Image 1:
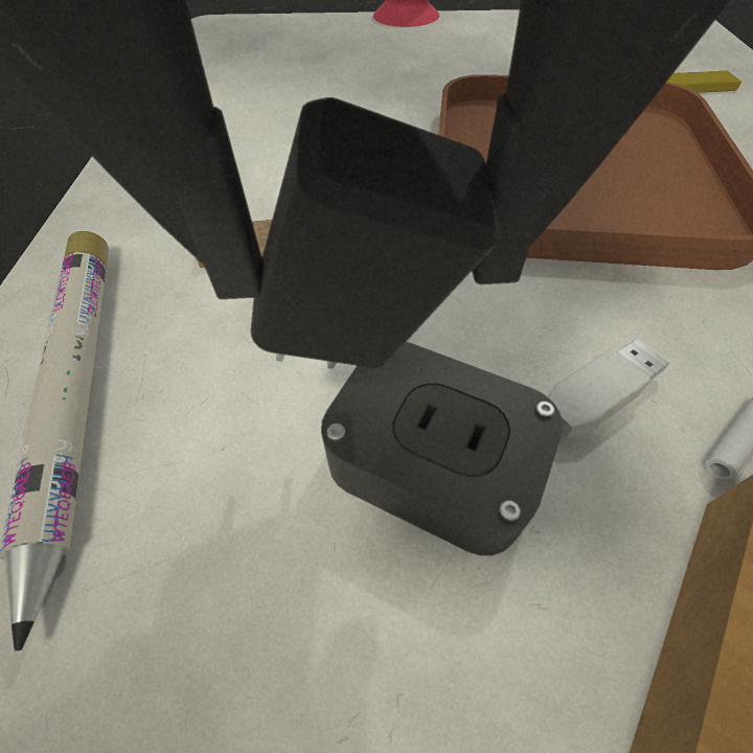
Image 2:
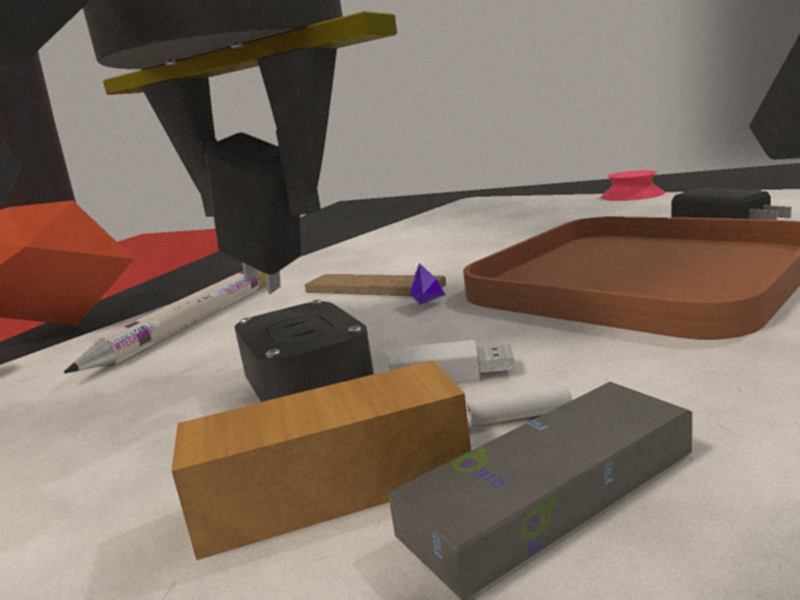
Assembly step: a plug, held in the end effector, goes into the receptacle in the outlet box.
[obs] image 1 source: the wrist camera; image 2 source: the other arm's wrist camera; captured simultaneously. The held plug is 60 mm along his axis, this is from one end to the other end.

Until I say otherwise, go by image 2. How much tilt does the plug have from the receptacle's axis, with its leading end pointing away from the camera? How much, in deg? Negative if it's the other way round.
24

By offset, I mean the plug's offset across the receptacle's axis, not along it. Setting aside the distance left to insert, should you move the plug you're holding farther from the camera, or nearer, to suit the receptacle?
Nearer

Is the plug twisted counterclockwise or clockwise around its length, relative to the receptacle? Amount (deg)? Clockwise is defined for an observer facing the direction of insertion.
31° counterclockwise

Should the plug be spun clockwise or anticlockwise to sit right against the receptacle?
clockwise

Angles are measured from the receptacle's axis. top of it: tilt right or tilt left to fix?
left
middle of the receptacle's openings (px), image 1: (451,426)
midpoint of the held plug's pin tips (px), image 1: (305,354)
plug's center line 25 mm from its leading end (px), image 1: (334,300)
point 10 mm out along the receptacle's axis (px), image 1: (456,404)
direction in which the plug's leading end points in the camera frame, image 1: [-0.37, 0.40, 0.84]
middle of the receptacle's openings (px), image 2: (298,328)
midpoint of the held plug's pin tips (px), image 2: (262,284)
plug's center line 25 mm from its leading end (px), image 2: (258,233)
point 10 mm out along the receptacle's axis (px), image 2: (293,302)
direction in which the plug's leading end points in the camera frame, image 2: [-0.08, 0.78, 0.62]
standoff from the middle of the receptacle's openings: 9.4 mm
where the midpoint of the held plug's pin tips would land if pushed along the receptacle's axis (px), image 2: (267,306)
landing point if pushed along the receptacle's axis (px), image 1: (310,376)
